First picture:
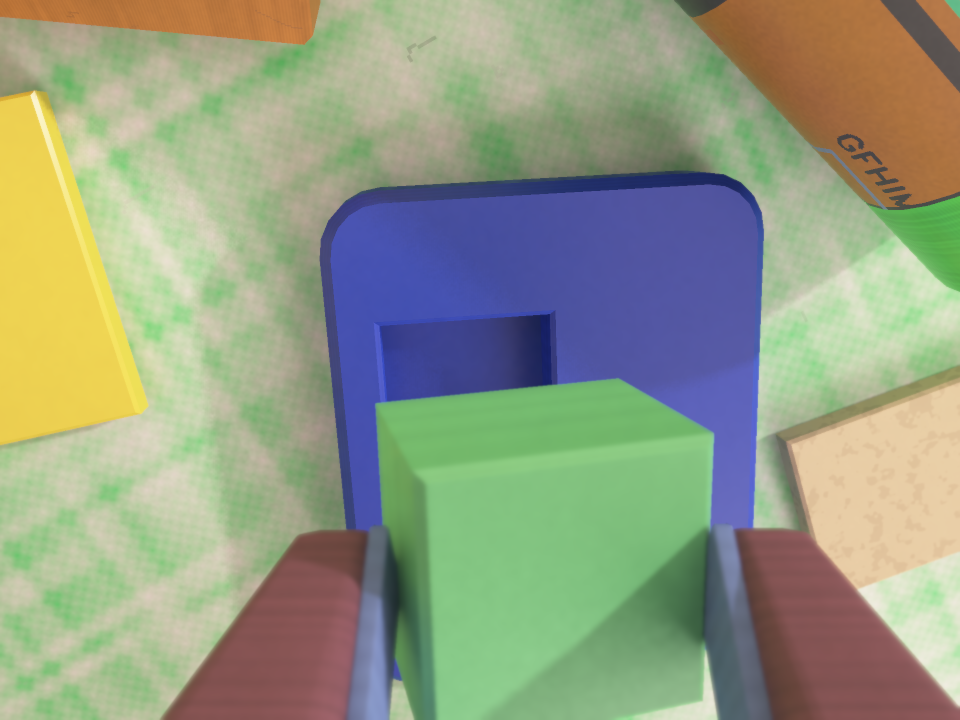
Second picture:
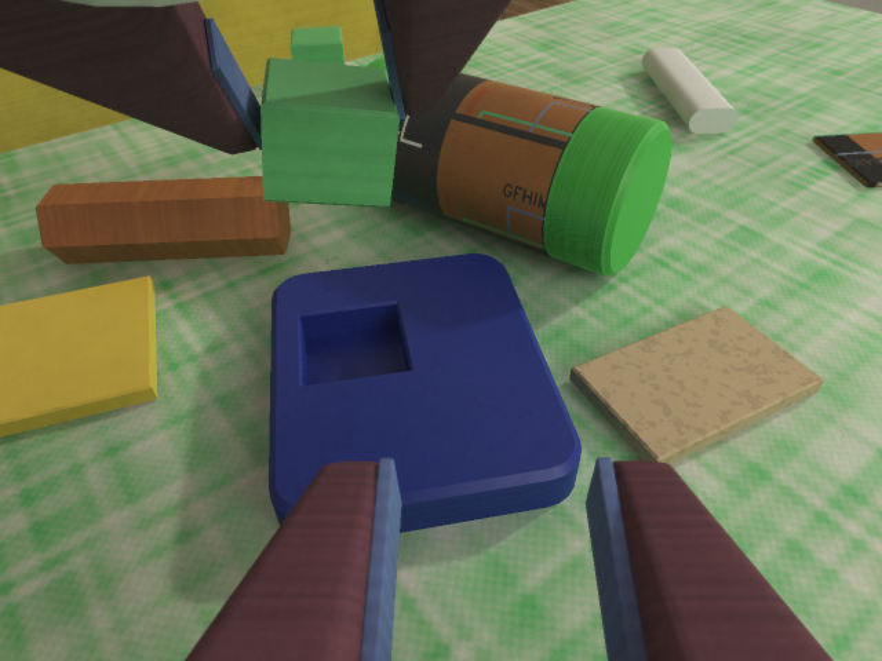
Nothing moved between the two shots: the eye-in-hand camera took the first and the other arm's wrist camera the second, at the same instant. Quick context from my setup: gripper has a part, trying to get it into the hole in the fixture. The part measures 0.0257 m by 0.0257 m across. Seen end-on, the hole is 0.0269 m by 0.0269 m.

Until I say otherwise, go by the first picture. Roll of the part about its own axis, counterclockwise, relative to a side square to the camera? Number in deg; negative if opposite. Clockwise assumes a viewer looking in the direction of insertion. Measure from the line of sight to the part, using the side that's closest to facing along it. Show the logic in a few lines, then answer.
Across its leading end, its midline runs from (389, 520) to (606, 490)
Square to the camera, that would run from (411, 575) to (590, 436)
So it's rolled about 33° clockwise
Answer: -33
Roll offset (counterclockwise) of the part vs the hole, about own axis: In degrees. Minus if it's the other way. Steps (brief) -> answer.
Across its leading end, its midline runs from (389, 520) to (606, 490)
Matched to the hole, that would run from (390, 523) to (606, 488)
So it's rolled about 1° clockwise
Answer: -1
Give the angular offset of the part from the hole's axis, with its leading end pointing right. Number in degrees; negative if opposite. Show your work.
Leading end at (501, 505)
20 mm back along its center line: (571, 597)
If it were straight, that would be at (532, 605)
The difference has a component of 40.2 px right
At about 12.04 px/mm, that's 40.2 / 12.04 = 3.3 mm
Its tail end leans asin(3.3 / 20) = 9° that way, so its leading end points left
Answer: -9
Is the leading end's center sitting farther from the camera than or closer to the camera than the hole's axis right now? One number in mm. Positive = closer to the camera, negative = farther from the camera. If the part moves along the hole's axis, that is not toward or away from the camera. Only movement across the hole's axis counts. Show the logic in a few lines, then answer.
The first picture: leading end at (501, 505), hole at (470, 403)
The second picture: leading end at (326, 177), hole at (352, 340)
Let g be the gap along the axis, d the offset away from the first picture's camera, and s the offset to the right in the first picture
s ≈ 0.2 mm
In the first picture it looks 11.3 mm out along the axis: 0.31 g + 0.95 d = 11.3
In the second picture it looks 36.5 mm out along the axis: 0.74 g - 0.66 d + 0.14 s = 36.5
Solving: g = 46.4 mm, d = -3.2 mm
Answer: 3.2
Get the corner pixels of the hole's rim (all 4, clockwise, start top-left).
(379, 327), (550, 315), (555, 474), (392, 488)
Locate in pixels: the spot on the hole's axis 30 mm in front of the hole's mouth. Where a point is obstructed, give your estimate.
(491, 474)
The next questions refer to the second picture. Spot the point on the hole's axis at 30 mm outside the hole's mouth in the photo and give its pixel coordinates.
(338, 246)
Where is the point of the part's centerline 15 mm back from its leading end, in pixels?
(328, 111)
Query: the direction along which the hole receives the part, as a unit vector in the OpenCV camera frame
[0.01, 0.74, 0.67]
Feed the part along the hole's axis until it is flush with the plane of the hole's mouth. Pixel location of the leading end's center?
(349, 332)
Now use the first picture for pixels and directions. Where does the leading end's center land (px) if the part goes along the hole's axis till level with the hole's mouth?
(465, 384)
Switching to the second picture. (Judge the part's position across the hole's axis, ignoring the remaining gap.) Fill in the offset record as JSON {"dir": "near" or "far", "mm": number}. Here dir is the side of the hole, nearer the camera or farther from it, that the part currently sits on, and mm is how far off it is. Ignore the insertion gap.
{"dir": "far", "mm": 3.2}
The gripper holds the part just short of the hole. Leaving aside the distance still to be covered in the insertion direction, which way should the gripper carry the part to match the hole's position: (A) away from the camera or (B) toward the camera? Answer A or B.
B
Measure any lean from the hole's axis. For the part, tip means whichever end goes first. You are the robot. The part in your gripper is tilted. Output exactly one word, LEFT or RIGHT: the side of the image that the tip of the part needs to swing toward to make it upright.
RIGHT
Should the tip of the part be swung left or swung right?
It should be swung right.
